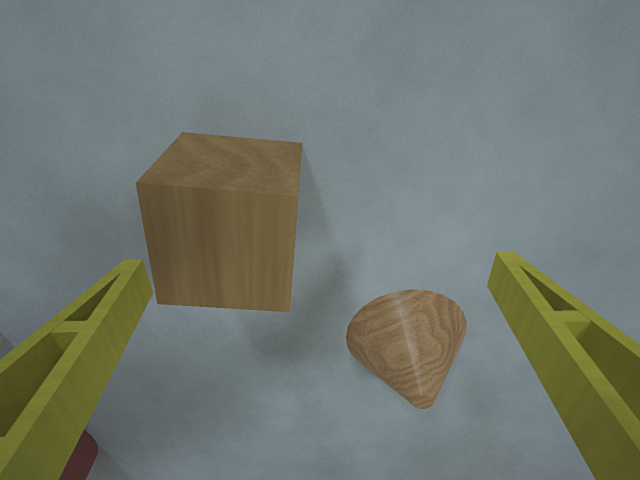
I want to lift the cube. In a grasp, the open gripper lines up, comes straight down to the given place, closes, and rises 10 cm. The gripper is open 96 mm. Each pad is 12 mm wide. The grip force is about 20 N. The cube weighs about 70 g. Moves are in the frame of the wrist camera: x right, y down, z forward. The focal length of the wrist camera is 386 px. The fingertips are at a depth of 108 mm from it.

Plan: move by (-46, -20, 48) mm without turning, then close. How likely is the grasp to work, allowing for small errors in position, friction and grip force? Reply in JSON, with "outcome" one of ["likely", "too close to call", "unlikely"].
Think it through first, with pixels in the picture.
Open fingertips: (88, 216) and (325, 211)
Their height above the table: 19 mm
Way in: clear.
The fingers overlap it by 30 mm from their tips.
Width at the pads: 49 mm
Once gripped, the pads press on it head-on.
Weight: about 70 g
Center of mass: (234, 218), 1 mm horizontally from the middle of where it's gripped
The pads can hold that.
Answer: {"outcome": "likely"}

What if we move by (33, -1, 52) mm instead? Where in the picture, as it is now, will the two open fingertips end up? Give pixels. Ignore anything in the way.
(283, 261) and (514, 256)

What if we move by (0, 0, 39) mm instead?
(193, 266) and (446, 261)

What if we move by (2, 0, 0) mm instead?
(154, 276) and (497, 269)

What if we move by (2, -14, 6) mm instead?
(162, 226) and (488, 219)

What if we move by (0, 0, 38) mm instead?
(192, 266) and (446, 261)

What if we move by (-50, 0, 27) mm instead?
(40, 269) and (315, 263)
